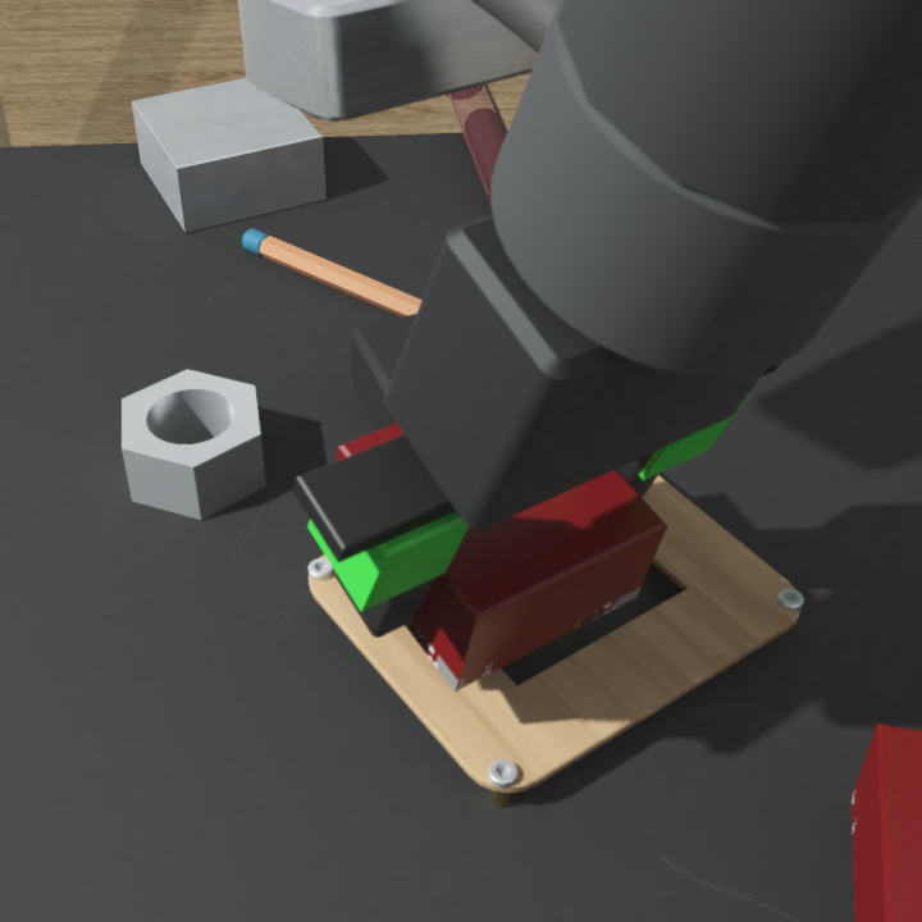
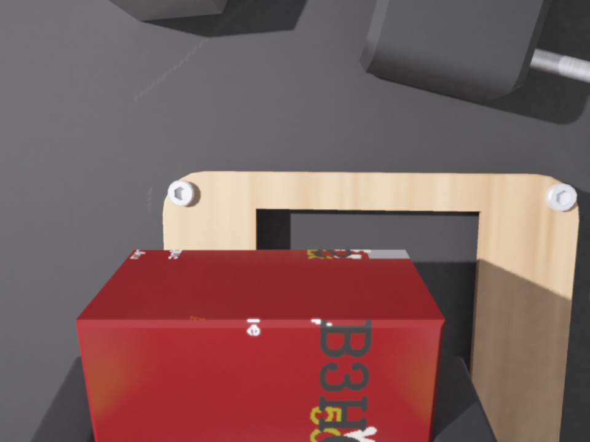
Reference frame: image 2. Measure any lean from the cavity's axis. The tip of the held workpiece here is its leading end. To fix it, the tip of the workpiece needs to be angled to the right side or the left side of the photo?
It needs to be angled to the right side.
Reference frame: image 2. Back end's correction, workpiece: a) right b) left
b
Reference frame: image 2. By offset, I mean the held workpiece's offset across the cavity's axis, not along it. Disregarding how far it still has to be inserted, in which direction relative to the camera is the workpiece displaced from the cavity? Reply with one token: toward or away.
away
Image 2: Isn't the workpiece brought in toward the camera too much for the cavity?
No
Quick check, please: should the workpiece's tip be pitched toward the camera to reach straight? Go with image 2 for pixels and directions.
No
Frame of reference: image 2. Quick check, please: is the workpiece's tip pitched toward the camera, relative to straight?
Yes
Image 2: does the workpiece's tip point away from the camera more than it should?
no
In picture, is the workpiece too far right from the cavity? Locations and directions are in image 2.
No
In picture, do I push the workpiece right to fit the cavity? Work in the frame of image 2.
Yes
